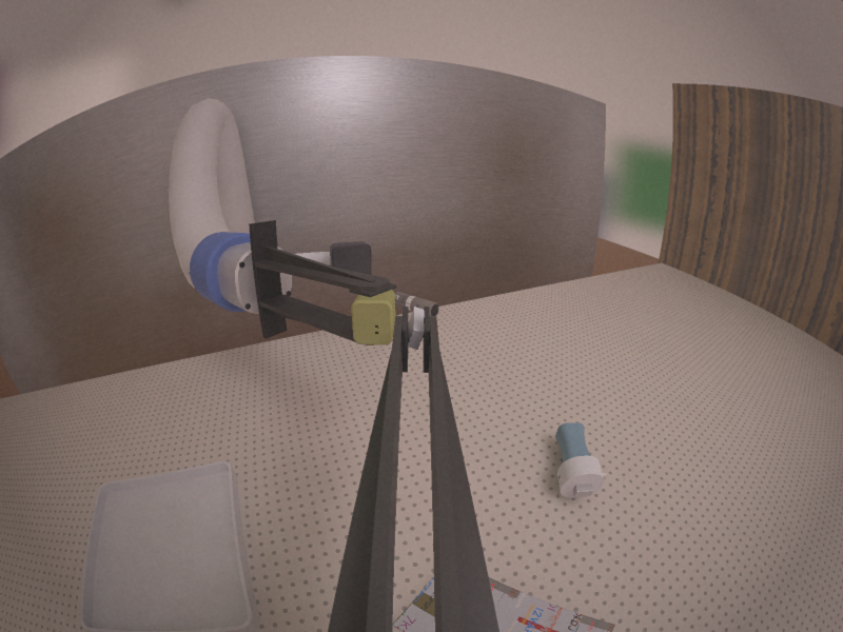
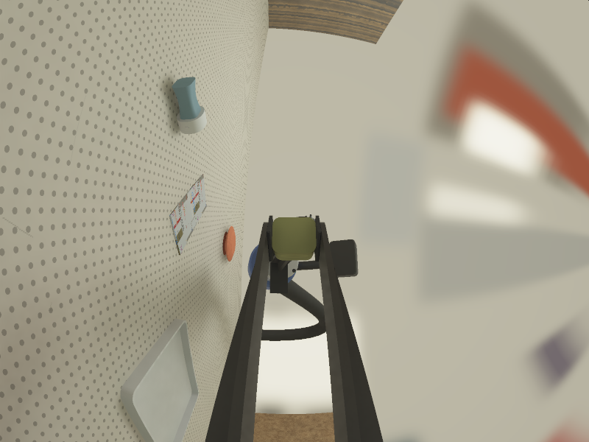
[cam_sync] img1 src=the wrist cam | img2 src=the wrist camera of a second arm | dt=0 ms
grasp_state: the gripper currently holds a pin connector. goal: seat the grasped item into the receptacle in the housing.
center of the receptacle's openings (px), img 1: (376,330)
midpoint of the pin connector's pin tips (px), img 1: (416,309)
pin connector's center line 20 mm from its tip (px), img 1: (416,325)
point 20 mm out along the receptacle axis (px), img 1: (371,347)
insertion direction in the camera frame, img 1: [-0.01, -0.36, 0.93]
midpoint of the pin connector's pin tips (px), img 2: (308,215)
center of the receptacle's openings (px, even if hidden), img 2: (289,241)
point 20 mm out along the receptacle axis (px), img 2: (289,248)
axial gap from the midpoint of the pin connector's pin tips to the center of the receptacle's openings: 4.8 mm
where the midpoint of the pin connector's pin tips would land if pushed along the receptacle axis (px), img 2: (308,213)
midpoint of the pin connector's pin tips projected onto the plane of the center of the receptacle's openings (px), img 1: (416,305)
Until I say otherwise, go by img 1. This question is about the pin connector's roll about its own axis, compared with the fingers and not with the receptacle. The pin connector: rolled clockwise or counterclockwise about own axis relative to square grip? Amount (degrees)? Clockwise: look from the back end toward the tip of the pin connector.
Can't tell exactly from this view: somewhere between 33 degrees clockwise and 2 degrees clockwise. A closer look or another angle would help.
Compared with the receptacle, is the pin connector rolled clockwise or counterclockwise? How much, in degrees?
Unclear from this view: probably between 32 degrees clockwise and 1 degree clockwise. I'd look again from closer, or from another side.
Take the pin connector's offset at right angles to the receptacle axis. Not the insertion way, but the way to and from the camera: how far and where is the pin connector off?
16.4 mm too close to the camera
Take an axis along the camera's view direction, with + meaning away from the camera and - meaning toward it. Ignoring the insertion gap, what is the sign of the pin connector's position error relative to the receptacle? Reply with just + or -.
-
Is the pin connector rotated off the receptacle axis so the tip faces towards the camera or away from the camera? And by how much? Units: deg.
0 degrees
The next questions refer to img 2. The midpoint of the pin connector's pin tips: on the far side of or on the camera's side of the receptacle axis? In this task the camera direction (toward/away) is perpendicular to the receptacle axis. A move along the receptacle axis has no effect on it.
far side
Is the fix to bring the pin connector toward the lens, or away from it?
Toward the lens, 20.9 mm.
